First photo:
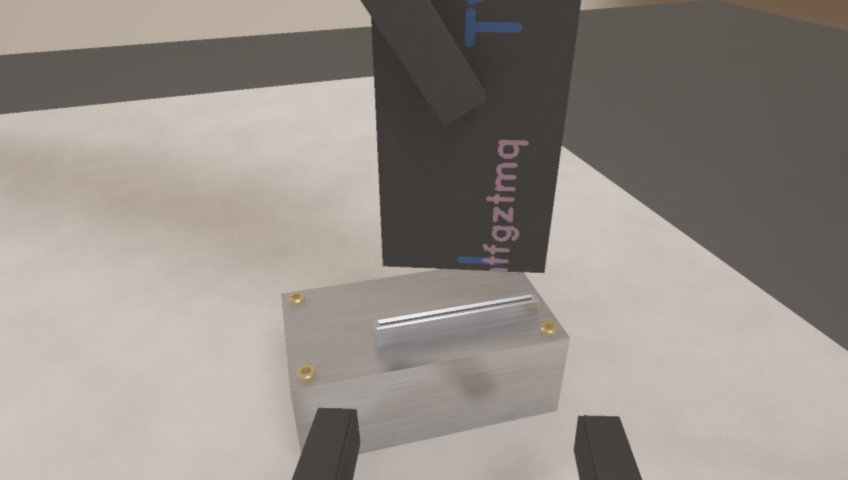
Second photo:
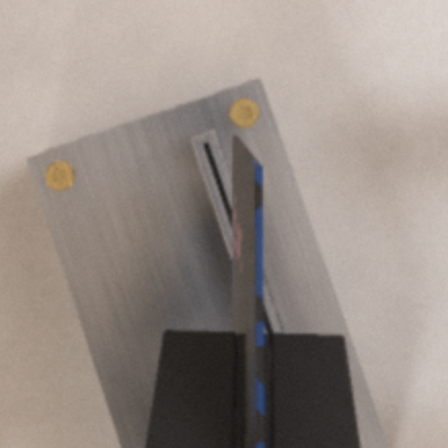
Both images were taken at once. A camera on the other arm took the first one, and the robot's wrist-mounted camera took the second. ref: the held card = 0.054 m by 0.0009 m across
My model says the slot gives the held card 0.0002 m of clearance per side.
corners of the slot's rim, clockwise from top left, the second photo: (204, 149), (210, 147), (299, 406), (292, 408)
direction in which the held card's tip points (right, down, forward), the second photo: [0.03, 0.09, 1.00]
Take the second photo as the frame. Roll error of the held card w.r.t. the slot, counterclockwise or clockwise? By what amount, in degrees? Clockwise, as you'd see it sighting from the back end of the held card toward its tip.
clockwise, 19 degrees
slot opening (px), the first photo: (458, 309)
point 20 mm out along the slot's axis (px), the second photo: (256, 294)
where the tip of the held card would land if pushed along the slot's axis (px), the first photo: (461, 302)
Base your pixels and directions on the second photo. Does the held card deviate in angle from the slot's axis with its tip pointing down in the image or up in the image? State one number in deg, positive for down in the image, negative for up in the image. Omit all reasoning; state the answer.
0
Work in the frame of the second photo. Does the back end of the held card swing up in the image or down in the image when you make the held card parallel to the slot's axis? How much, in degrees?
0 degrees
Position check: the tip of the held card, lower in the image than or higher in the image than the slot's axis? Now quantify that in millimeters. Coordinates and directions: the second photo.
higher, 1.0 mm
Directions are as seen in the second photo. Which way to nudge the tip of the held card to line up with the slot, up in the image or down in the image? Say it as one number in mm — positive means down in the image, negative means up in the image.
1.0
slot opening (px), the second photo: (251, 276)
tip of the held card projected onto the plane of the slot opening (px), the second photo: (232, 271)
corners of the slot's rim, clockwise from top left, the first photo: (382, 321), (528, 296), (530, 298), (383, 323)
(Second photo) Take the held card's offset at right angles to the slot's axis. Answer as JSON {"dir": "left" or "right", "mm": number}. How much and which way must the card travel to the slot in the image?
{"dir": "right", "mm": 3.7}
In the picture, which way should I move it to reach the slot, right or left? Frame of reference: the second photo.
right
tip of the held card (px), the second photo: (234, 283)
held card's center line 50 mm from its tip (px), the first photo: (468, 127)
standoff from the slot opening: 14.2 mm
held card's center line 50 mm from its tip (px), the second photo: (245, 343)
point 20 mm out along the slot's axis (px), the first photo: (460, 261)
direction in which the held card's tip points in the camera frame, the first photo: [0.00, 0.85, 0.53]
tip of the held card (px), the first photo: (462, 269)
